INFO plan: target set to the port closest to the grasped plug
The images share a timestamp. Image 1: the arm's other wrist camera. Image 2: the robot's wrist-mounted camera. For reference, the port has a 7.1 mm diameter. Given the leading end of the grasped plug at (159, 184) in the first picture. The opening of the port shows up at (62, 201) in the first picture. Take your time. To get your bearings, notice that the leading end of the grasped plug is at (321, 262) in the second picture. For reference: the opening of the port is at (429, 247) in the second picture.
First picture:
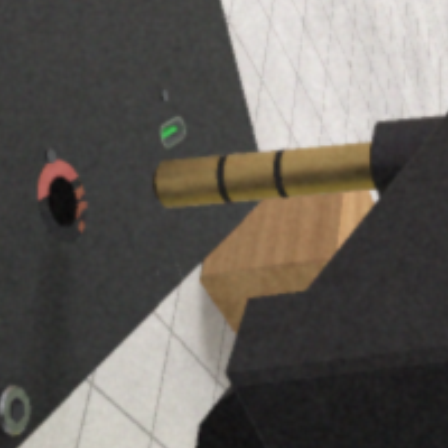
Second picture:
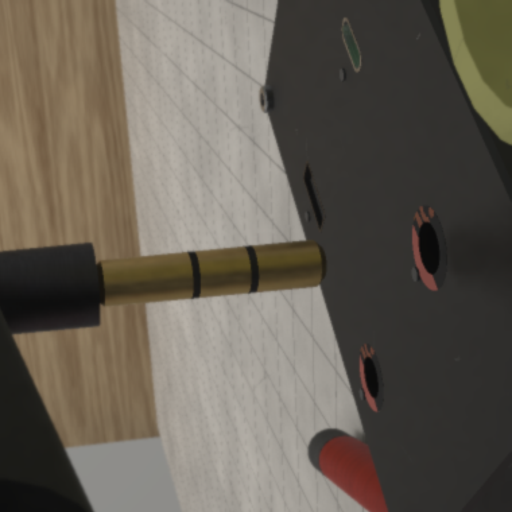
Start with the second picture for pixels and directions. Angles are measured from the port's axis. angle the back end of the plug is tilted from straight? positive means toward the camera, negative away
+3°
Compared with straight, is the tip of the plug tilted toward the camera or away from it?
The tip is tilted 3° away from the camera.
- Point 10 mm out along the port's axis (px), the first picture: (133, 191)
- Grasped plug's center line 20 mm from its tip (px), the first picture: (307, 171)
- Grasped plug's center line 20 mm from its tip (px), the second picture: (169, 277)
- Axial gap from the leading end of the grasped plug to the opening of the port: 13.7 mm
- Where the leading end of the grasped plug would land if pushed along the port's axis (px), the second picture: (428, 248)
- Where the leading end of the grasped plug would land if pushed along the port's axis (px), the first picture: (62, 199)
